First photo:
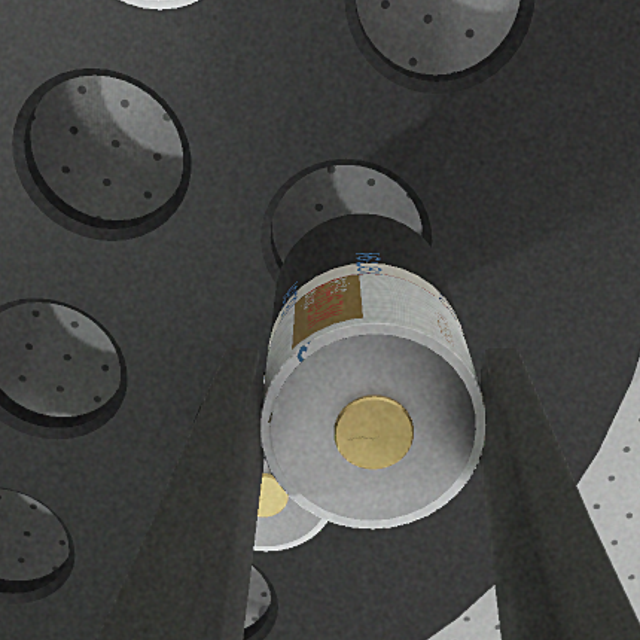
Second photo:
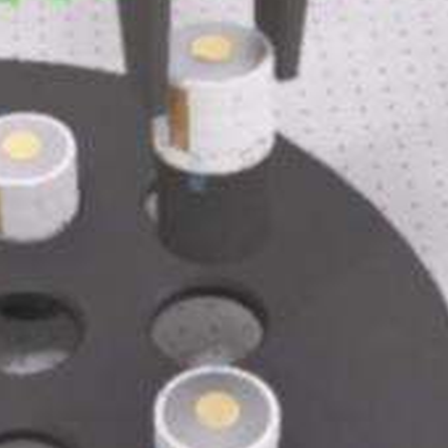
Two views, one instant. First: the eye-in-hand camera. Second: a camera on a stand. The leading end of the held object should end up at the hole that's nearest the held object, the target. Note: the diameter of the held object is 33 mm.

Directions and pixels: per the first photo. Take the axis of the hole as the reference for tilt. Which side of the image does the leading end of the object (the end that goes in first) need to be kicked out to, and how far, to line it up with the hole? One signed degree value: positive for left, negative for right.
-2°
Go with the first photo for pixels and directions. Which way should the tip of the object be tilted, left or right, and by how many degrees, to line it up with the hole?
Right, 2 degrees
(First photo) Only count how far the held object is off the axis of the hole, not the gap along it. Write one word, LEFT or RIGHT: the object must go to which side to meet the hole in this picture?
LEFT
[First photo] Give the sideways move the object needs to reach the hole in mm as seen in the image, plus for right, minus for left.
-3.5 mm
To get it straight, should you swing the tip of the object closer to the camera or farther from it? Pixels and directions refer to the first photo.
closer
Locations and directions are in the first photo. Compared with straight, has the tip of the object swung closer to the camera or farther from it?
farther
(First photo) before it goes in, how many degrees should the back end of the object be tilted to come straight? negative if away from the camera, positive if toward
-7°
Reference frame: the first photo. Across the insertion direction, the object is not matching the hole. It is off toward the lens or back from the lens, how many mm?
Toward the lens, 2.7 mm.
